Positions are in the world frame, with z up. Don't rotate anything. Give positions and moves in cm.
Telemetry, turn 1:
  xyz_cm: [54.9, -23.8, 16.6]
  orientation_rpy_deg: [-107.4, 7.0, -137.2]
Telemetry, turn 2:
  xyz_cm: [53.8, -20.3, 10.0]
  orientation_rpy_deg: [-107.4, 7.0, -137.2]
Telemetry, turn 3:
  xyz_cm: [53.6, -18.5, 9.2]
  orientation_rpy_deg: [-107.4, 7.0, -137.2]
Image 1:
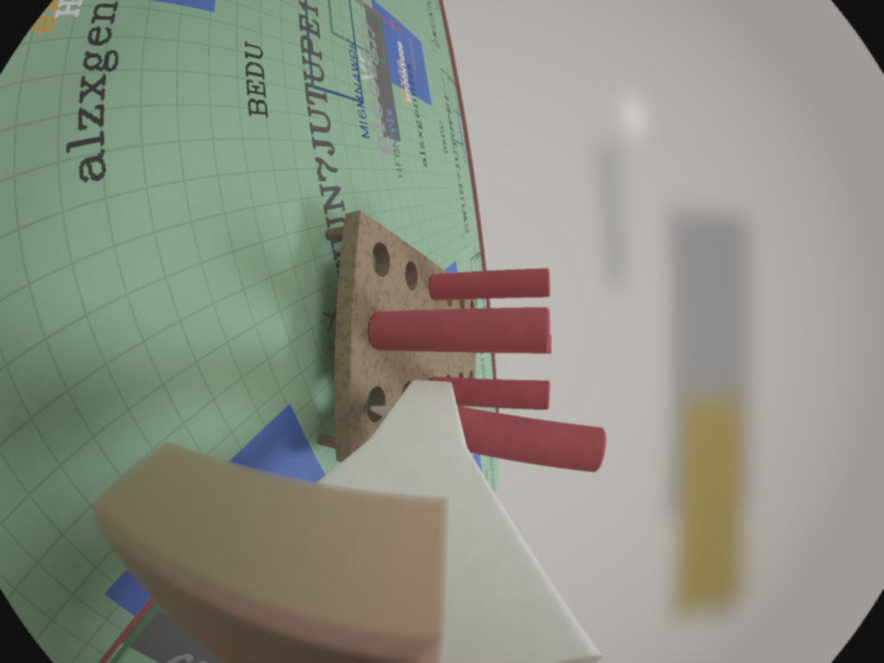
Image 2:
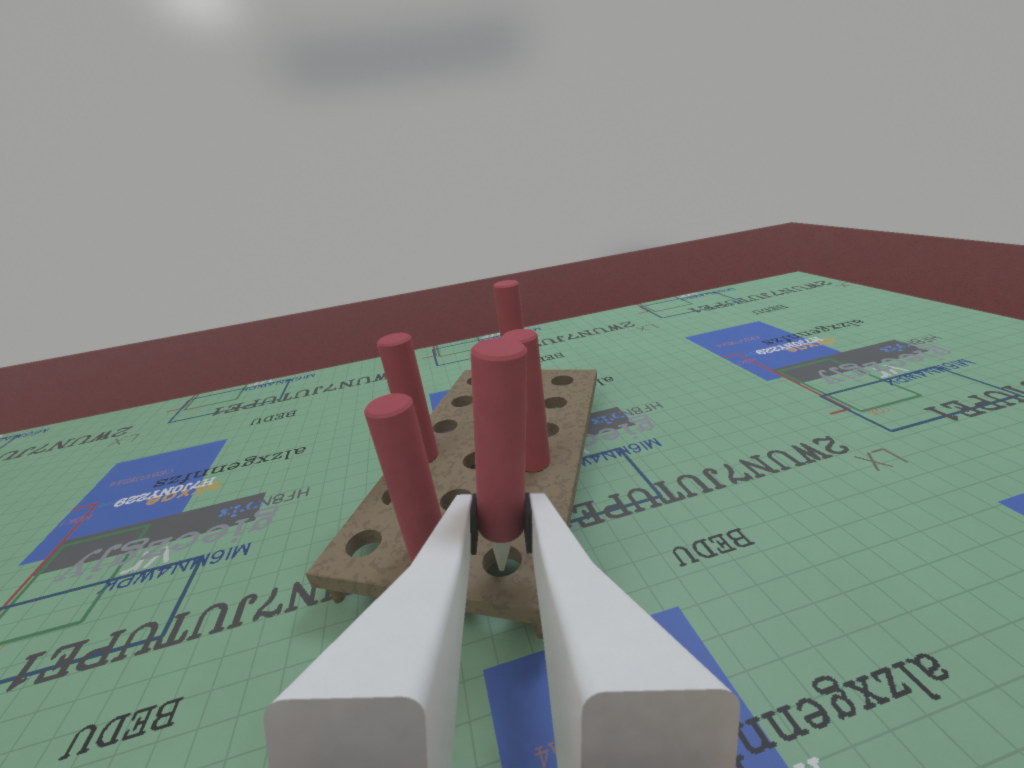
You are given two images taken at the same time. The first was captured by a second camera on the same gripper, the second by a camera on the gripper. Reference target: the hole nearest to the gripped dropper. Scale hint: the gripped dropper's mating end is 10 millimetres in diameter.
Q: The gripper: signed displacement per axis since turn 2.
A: [-0.2, 1.8, -0.8]

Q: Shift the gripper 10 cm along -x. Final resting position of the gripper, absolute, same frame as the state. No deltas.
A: [43.6, -18.5, 9.2]

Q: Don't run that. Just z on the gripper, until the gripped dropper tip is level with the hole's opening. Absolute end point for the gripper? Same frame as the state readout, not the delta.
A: [53.6, -18.5, 9.2]
